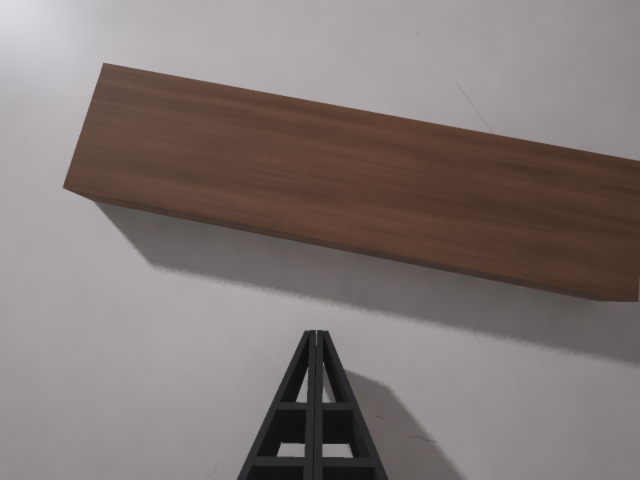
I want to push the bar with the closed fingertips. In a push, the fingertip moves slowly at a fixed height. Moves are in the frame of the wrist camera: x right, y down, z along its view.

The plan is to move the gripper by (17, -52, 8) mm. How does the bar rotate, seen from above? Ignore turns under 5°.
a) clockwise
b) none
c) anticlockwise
c
